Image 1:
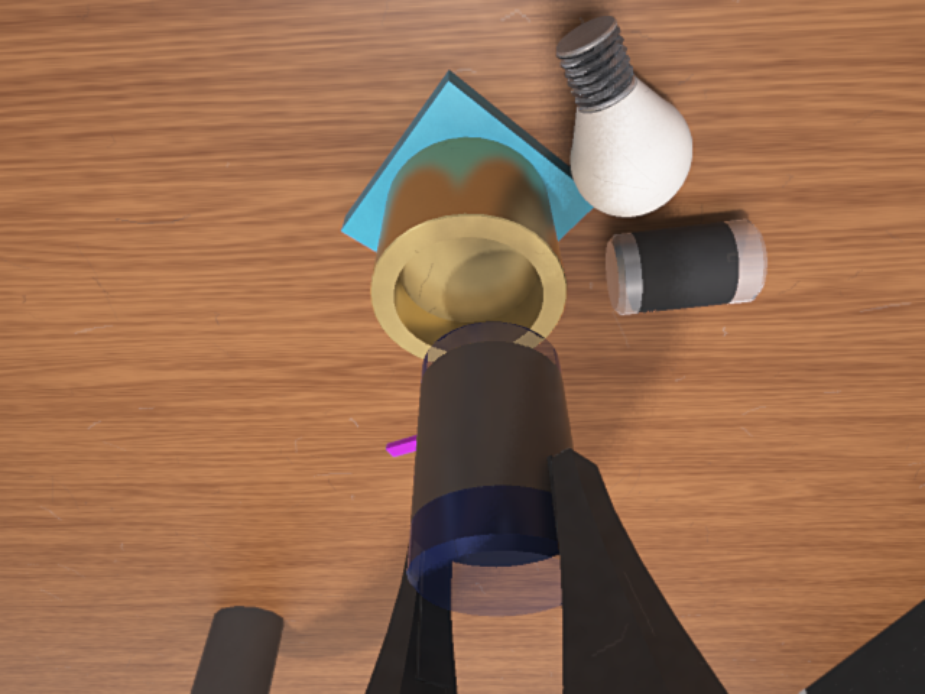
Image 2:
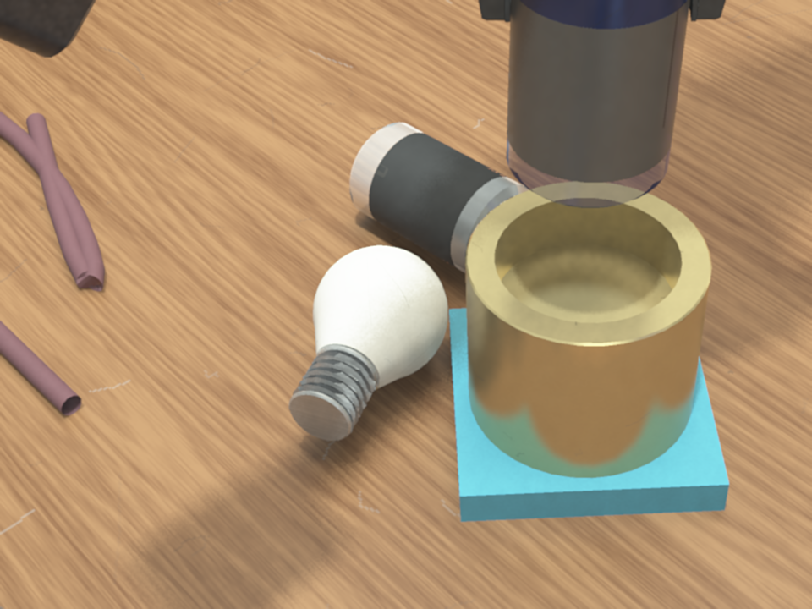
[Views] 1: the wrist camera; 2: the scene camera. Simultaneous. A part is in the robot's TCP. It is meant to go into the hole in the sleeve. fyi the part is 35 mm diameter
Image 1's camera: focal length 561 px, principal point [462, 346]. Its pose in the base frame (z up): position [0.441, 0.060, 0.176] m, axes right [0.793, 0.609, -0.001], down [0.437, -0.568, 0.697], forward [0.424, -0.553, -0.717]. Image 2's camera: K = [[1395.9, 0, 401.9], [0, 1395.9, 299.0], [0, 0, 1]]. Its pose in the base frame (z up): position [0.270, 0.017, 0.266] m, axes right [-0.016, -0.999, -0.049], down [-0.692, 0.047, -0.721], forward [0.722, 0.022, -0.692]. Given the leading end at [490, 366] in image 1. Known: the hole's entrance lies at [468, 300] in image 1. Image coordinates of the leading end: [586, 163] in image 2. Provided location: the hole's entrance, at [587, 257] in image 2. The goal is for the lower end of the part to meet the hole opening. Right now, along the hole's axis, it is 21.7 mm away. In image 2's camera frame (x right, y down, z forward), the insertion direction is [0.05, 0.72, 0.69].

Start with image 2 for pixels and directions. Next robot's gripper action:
Shift the part 6.5 mm towards the camera. Then guide it straight in.
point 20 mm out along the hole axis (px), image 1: [469, 351]
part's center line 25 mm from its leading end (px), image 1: [493, 448]
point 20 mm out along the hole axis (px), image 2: [591, 188]
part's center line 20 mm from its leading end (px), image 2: [592, 86]
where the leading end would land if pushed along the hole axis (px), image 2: [582, 237]
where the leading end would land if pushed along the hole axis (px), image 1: [487, 311]
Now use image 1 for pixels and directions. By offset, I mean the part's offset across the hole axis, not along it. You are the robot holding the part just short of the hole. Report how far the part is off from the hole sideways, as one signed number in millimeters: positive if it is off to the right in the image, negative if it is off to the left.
+5.3 mm
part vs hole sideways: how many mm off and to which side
5.3 mm, right
